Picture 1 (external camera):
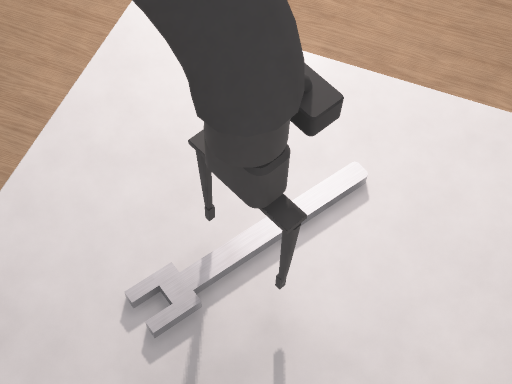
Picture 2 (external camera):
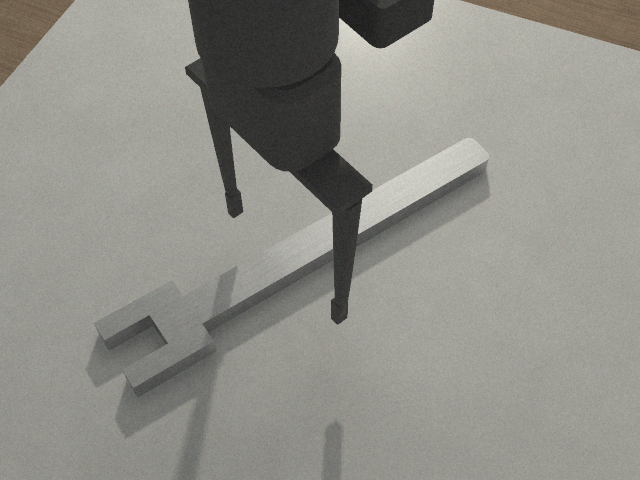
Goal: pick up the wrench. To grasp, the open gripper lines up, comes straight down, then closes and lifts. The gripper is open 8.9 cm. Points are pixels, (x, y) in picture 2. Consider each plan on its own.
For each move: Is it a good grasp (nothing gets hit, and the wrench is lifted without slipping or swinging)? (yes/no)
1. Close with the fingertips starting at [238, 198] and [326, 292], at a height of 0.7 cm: yes
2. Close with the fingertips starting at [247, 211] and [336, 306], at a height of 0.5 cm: yes
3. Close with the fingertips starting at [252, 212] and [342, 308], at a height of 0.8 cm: yes
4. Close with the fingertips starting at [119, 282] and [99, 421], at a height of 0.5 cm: no
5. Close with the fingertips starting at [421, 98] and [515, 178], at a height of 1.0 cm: no
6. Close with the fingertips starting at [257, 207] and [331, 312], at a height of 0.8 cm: yes
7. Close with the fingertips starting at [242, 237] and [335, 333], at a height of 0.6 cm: yes
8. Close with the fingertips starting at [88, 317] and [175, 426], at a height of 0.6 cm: no
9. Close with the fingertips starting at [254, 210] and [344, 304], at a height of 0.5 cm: yes
